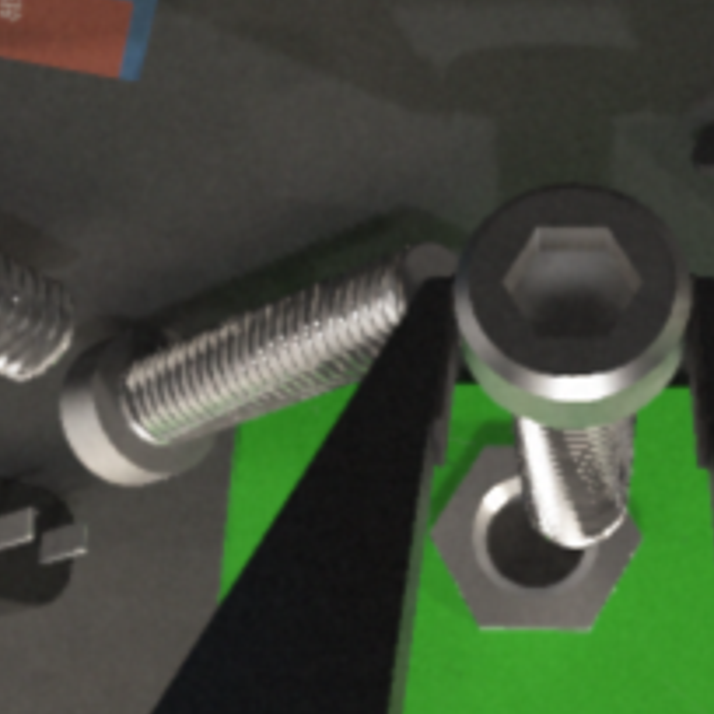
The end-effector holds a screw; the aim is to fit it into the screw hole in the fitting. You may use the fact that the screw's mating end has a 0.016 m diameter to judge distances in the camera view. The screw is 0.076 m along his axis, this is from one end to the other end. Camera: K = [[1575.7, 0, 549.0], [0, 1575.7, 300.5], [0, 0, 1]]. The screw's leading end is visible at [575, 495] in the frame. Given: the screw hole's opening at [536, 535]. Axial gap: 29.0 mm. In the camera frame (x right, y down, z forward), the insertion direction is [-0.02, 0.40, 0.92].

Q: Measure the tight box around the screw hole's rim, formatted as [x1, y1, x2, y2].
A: [485, 486, 586, 585]
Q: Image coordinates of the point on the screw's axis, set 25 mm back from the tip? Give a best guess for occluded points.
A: [574, 440]
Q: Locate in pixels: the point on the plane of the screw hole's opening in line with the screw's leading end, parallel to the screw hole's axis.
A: [569, 546]
